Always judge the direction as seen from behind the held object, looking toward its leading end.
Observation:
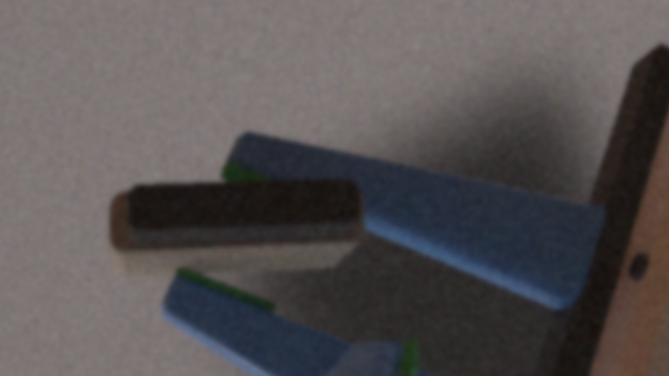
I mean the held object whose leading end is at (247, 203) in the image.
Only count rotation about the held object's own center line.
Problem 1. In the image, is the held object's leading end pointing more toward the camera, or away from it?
Toward

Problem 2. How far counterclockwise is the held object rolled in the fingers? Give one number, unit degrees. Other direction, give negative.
-25
